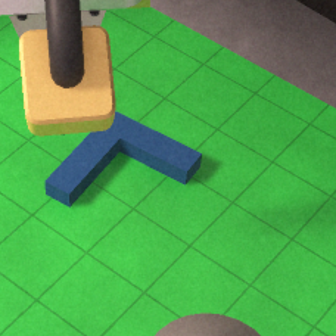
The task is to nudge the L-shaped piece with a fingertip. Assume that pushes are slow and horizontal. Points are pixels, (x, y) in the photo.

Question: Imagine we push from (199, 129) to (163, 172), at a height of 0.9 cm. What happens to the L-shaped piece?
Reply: It slides, and turns clockwise by about 25° (seen from above).
